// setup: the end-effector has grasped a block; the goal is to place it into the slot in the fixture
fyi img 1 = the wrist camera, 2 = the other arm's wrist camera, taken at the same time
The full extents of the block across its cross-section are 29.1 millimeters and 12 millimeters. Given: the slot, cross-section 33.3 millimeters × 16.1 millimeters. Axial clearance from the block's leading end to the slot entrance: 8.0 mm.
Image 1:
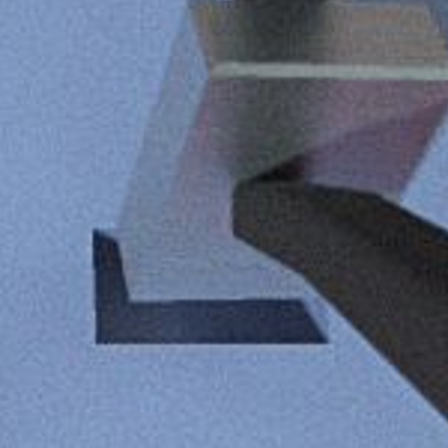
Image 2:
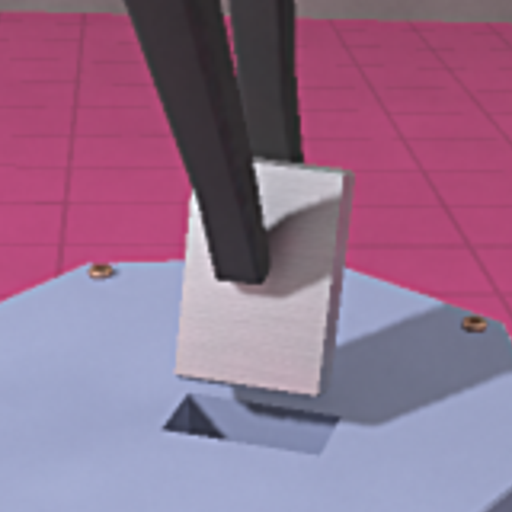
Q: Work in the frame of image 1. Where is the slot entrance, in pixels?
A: [211, 286]
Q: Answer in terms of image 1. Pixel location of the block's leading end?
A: [227, 265]
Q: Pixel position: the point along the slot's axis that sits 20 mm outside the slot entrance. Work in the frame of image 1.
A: [256, 250]
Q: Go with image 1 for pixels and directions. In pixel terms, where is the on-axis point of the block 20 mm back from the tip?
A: [267, 171]
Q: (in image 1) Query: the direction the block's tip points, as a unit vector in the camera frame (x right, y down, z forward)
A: [-0.17, 0.66, 0.73]
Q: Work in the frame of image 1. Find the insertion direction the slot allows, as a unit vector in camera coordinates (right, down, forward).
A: [-0.20, 0.34, 0.92]
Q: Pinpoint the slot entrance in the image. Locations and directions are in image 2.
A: [252, 423]
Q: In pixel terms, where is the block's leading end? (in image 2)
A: [252, 386]
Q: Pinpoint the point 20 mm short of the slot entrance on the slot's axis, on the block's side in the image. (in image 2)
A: [250, 334]
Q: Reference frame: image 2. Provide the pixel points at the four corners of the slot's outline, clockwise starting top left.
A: [188, 392], [341, 416], [320, 455], [160, 430]
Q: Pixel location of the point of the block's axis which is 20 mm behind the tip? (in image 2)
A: [263, 286]
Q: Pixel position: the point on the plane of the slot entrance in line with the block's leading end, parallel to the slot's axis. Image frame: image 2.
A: [253, 420]
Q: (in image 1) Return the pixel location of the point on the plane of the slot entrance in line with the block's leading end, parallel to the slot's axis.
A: [210, 279]
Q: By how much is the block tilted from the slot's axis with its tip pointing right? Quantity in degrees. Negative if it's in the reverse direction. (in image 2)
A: -7
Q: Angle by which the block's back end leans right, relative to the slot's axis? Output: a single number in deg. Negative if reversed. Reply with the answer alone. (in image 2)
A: 7
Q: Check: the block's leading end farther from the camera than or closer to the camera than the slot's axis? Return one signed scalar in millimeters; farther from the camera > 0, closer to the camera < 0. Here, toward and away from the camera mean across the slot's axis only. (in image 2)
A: 0.9
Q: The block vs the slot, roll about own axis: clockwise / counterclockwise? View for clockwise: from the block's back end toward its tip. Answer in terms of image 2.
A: Counterclockwise
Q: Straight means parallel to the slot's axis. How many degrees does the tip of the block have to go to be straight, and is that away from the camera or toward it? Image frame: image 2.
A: 21°, away from the camera
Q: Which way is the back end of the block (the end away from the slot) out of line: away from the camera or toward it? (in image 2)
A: Away from the camera
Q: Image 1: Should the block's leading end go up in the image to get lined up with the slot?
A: No
